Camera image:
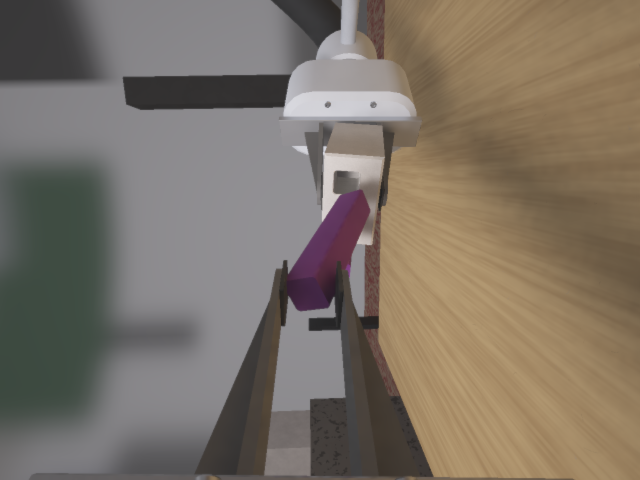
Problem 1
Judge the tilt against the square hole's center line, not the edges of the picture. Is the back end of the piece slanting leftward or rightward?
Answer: It slants leftward.
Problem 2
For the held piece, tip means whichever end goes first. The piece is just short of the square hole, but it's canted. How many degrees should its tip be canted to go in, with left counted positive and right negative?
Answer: +11°
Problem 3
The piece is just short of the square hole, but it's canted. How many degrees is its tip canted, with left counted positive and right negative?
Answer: -11°
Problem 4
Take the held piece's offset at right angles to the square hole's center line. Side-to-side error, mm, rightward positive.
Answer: 6.5 mm
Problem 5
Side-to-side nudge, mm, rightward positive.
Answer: -6.5 mm
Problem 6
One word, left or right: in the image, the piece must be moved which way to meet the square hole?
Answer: left
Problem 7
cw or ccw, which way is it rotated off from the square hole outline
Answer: ccw
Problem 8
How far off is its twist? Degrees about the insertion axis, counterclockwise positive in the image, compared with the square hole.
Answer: +27
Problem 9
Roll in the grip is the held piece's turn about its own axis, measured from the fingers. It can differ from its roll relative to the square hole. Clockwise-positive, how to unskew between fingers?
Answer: +27°
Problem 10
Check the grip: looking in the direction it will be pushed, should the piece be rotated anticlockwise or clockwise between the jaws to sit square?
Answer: It should be rotated clockwise between the jaws.
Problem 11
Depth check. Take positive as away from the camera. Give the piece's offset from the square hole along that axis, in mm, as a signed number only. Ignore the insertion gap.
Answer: +4.5
